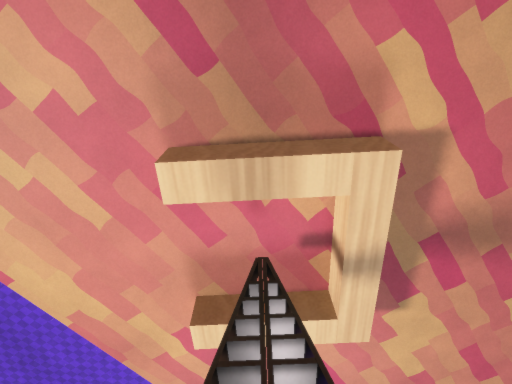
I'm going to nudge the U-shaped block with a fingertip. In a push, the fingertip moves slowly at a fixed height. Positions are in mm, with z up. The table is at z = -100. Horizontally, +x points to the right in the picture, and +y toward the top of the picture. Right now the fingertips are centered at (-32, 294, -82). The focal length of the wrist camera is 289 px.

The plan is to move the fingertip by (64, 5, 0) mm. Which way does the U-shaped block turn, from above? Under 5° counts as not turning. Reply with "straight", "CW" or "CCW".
straight

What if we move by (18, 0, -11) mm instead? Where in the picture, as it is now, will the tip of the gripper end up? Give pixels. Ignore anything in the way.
(294, 250)
